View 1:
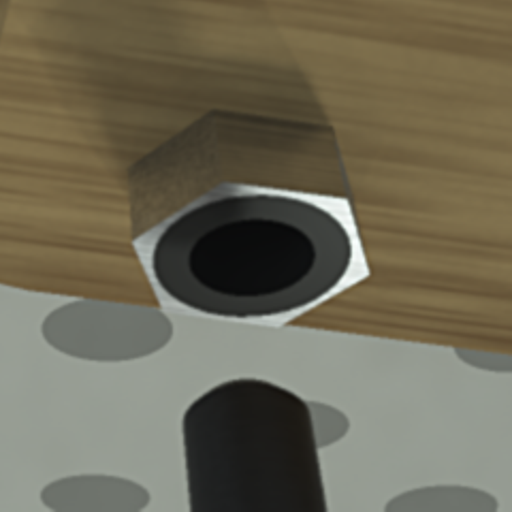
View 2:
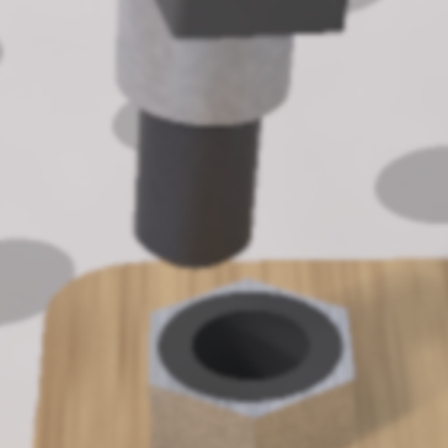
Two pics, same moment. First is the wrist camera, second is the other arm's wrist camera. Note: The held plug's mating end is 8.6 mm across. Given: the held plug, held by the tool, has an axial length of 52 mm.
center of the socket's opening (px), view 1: x=251, y=258
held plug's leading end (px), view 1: x=244, y=406
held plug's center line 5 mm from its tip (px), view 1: x=253, y=473
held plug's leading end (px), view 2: x=192, y=246
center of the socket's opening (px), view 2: x=250, y=345
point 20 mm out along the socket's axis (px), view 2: x=251, y=120
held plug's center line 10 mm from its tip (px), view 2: x=199, y=129
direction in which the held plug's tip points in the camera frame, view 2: [-0.18, 0.81, 0.55]
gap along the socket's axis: 9 mm
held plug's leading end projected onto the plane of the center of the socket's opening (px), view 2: x=193, y=344
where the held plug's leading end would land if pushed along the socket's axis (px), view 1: x=230, y=293

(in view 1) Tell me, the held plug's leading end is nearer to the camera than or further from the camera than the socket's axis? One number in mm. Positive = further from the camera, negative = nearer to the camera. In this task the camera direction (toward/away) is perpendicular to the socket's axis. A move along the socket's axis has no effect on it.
4

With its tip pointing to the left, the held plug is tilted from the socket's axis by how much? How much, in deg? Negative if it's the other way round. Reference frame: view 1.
0.5

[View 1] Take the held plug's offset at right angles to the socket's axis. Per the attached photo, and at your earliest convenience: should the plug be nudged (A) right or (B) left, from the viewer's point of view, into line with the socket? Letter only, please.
A

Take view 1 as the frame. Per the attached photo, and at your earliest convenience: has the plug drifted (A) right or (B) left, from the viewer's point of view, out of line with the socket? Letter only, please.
B

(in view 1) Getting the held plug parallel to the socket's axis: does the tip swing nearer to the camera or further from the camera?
nearer

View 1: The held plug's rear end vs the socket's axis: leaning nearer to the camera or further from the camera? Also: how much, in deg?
nearer, 3.8 degrees
